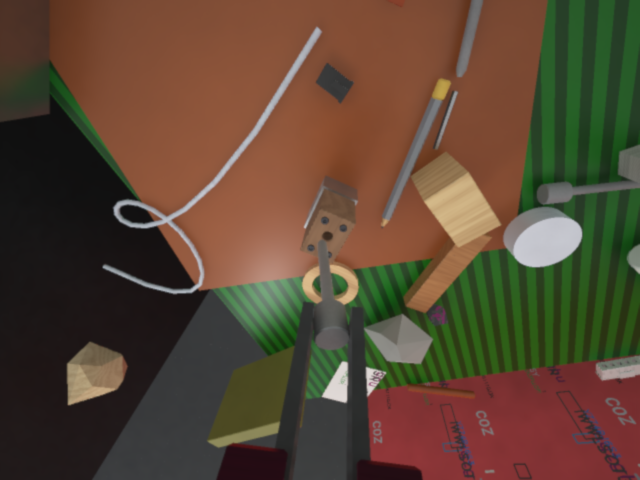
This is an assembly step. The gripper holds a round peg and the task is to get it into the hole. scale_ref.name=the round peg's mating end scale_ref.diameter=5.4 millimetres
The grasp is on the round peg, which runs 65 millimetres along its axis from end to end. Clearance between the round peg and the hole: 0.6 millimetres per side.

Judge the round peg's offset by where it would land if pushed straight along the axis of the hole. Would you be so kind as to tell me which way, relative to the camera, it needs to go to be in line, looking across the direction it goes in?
Away from the camera

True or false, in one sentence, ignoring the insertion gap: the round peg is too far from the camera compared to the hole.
False, it is not too far from the camera.

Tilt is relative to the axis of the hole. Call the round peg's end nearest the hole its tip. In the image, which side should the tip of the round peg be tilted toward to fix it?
Right

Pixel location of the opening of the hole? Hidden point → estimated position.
(327, 236)

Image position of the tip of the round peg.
(321, 241)

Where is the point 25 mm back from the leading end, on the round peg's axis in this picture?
(324, 269)

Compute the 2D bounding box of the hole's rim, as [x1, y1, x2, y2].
[322, 232, 332, 241]

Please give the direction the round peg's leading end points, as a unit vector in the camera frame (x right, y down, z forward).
[-0.05, -0.55, 0.83]

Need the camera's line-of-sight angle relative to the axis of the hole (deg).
32

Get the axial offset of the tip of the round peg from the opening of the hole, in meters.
0.0114

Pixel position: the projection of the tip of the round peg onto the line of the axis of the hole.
(326, 247)

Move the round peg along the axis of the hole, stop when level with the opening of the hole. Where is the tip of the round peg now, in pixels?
(323, 230)

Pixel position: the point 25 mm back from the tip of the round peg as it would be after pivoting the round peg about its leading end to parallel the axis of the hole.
(317, 269)

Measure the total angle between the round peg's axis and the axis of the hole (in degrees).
8
